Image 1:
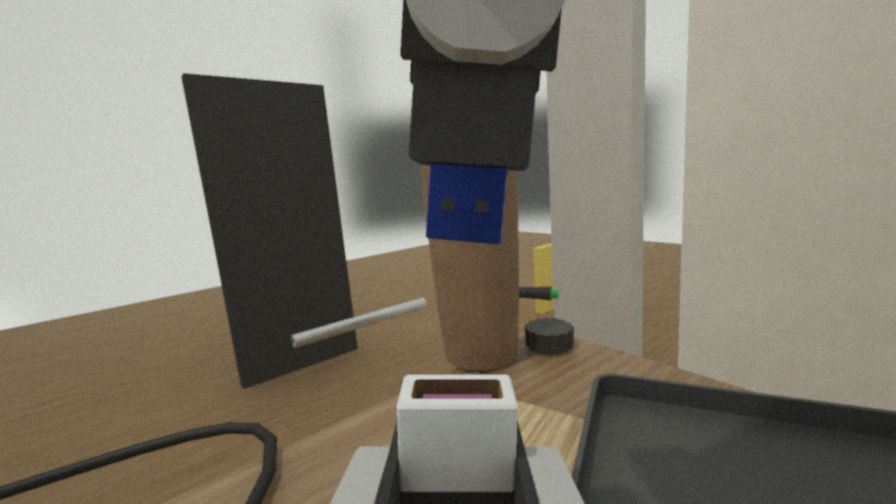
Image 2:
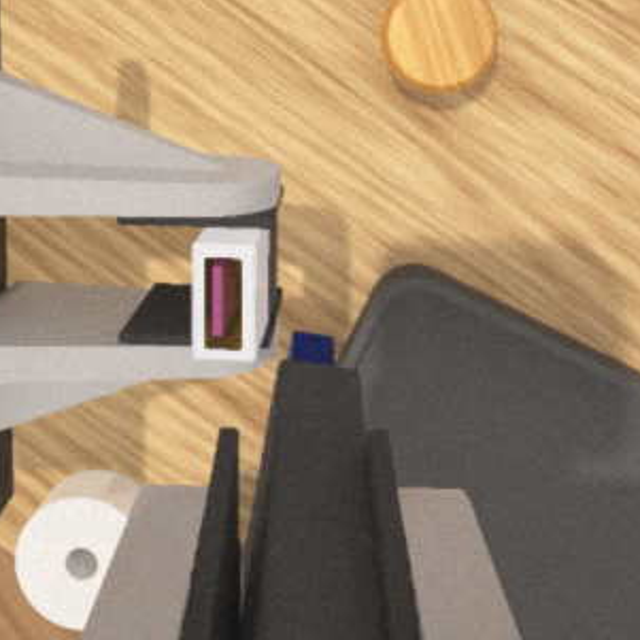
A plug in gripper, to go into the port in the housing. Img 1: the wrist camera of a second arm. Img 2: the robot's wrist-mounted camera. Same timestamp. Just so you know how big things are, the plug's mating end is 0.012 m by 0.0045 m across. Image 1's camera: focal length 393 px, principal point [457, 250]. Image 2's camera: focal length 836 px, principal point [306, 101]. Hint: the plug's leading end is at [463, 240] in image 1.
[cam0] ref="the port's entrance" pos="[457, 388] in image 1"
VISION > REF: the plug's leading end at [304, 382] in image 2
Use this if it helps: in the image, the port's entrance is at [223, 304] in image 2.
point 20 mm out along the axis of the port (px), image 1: [457, 250]
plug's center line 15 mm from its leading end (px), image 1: [471, 146]
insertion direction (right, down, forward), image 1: [0.00, 0.98, 0.20]
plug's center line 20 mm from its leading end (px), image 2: [302, 507]
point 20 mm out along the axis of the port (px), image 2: [188, 370]
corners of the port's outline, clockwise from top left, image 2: [203, 256], [242, 258], [242, 351], [203, 349]
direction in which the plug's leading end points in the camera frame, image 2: [0.00, -0.20, 0.98]
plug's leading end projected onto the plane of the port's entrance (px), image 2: [317, 316]
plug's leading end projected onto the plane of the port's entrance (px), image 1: [463, 349]
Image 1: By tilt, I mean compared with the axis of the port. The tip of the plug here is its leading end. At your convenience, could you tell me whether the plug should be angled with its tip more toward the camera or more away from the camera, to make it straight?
Away
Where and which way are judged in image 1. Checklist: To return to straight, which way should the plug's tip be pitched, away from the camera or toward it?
The tip should be pitched 5° away from the camera.
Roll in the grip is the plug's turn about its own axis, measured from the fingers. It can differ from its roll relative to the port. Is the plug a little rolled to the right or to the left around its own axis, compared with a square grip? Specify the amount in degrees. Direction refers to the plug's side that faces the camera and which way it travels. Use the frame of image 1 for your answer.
9° left
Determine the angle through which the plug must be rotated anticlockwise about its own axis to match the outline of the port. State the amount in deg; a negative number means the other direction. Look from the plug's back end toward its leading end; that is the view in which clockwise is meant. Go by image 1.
9
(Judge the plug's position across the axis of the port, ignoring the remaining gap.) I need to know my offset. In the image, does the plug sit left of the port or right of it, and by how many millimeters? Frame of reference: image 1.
Right of it, 1.0 mm
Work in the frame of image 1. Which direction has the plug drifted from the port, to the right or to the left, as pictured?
It has drifted to the right.
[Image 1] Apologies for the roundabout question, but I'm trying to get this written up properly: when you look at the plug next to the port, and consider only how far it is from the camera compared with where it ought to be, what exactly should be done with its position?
Move it closer to the camera
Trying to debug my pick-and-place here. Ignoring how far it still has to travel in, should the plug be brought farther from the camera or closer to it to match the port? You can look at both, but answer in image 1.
Closer
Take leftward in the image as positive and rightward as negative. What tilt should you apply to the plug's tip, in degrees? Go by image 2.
-6°
